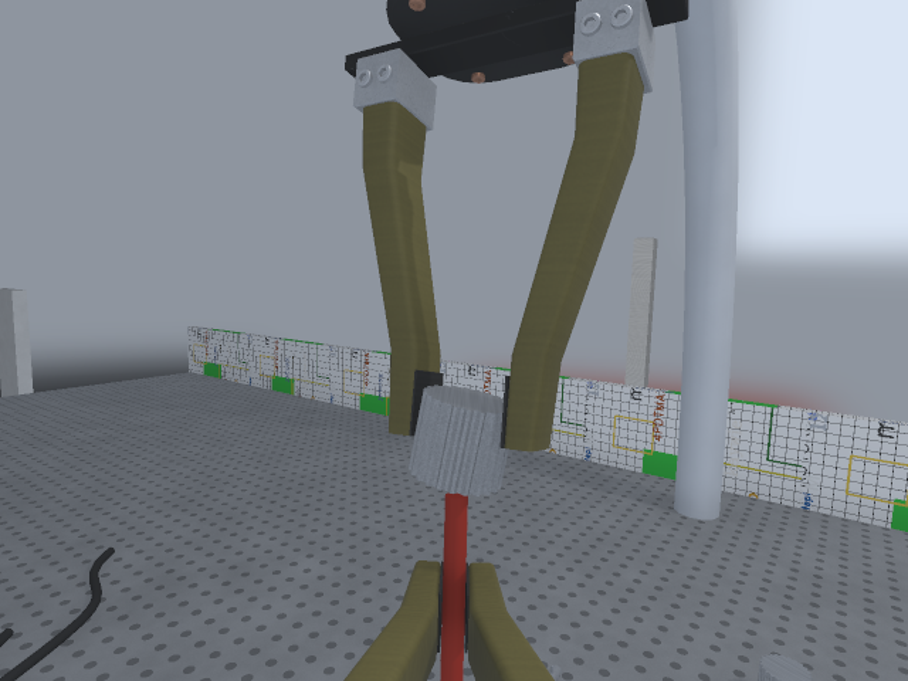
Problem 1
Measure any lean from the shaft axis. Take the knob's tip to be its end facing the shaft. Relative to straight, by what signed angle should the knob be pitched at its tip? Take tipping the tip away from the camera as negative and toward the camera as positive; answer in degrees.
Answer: +7°

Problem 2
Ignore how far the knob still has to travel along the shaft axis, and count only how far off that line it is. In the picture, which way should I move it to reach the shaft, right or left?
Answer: right

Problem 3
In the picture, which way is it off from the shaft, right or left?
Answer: left

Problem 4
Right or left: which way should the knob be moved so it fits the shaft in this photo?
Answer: right

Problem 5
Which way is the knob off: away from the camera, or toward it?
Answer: toward

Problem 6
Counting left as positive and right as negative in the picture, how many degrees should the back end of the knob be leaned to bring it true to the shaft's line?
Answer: 10°

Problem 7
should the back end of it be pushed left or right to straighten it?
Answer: left
